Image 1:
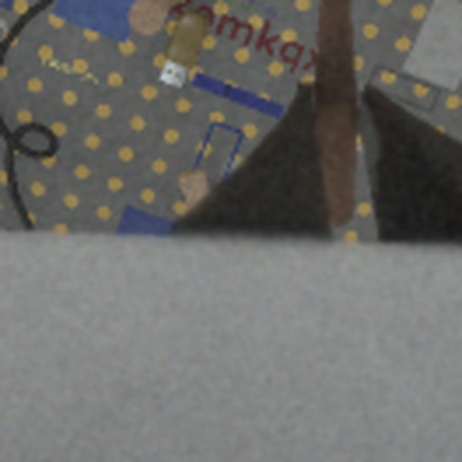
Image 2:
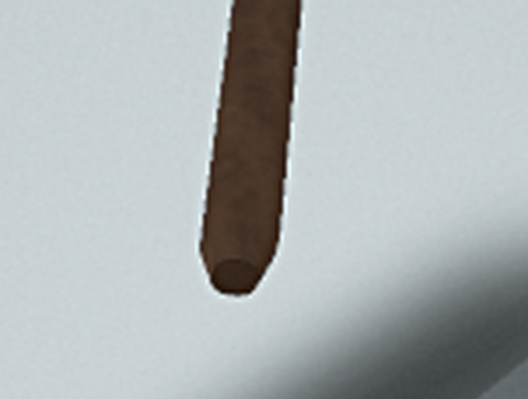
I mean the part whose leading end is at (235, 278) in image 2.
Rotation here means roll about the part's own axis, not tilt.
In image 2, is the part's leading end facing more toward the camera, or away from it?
toward

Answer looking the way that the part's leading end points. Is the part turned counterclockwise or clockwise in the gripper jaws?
clockwise

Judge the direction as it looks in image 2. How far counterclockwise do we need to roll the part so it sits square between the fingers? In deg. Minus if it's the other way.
-29

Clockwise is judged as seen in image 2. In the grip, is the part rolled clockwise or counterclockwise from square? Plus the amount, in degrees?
counterclockwise, 29 deg

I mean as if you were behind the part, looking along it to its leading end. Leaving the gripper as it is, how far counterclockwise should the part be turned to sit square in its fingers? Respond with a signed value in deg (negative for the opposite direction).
29
